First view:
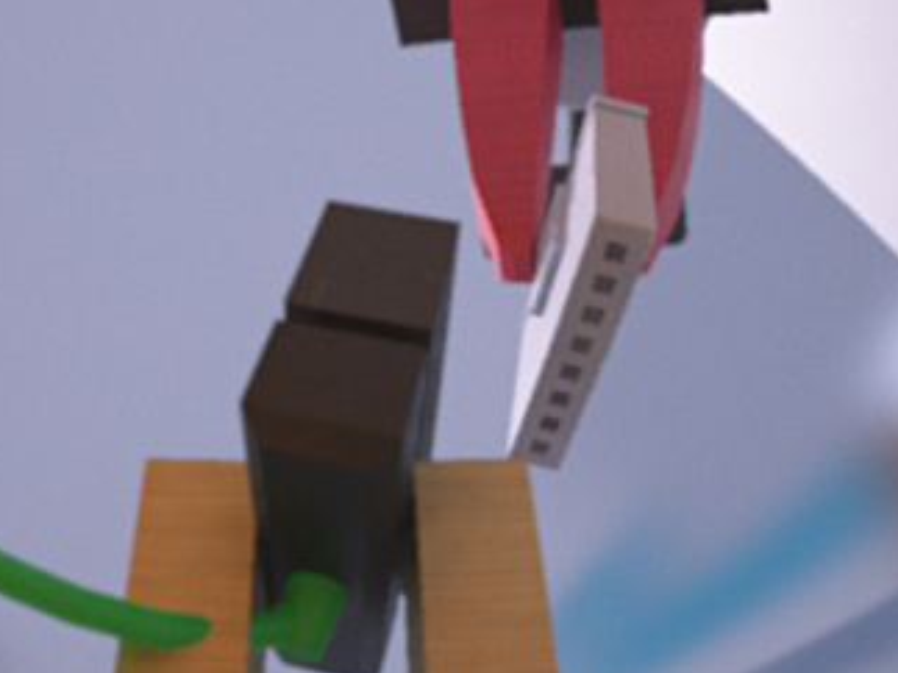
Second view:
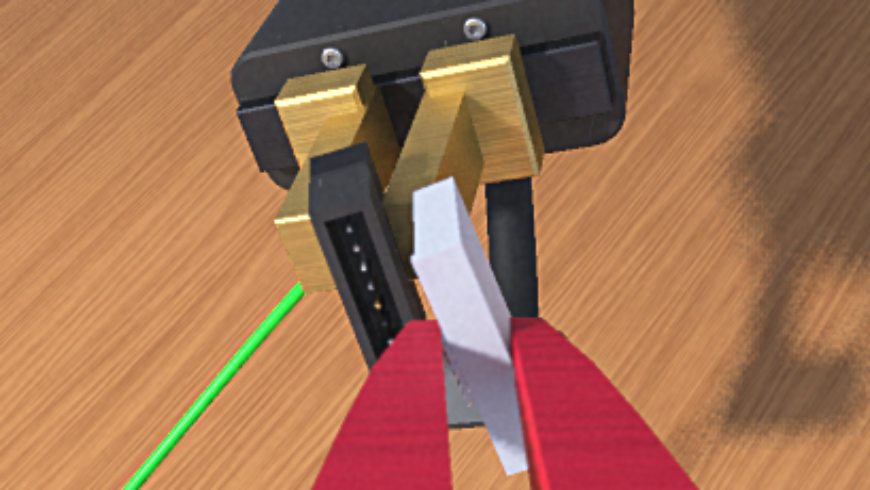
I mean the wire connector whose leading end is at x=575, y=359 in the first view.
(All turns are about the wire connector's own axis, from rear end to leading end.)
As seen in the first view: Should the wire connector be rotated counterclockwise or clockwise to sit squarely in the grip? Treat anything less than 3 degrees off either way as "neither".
counterclockwise
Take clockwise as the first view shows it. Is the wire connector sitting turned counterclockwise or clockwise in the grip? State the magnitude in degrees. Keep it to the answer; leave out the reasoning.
21 degrees clockwise
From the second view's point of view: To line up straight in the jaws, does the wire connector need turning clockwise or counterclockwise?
clockwise
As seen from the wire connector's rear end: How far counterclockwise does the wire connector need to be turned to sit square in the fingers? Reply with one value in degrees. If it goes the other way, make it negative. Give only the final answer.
-21
